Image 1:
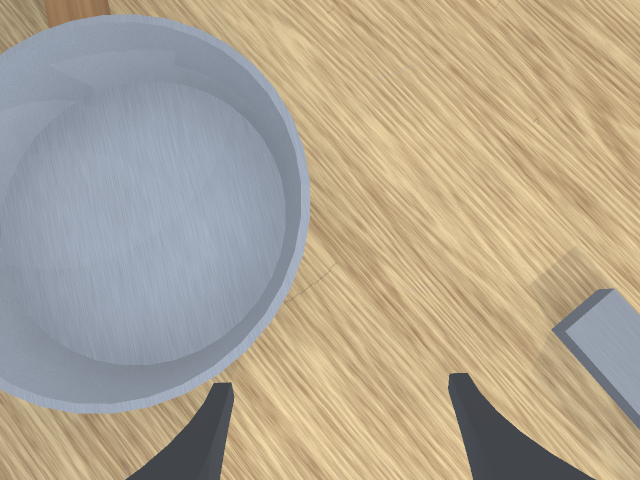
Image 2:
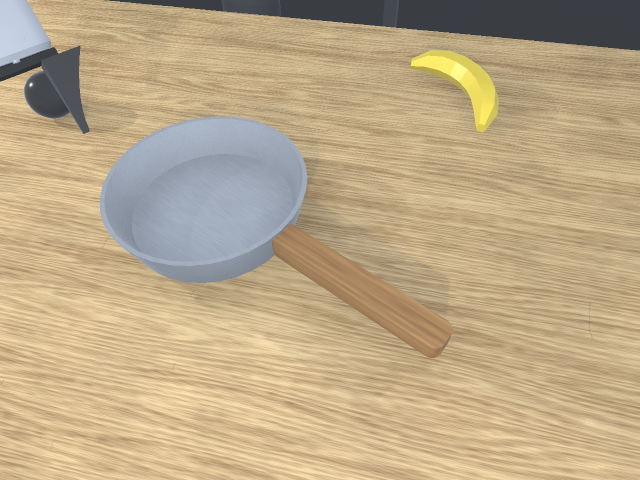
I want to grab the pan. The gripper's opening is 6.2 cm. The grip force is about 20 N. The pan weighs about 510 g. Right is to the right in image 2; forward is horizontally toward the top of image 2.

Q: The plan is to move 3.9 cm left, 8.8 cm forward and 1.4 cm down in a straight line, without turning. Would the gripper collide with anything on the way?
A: No
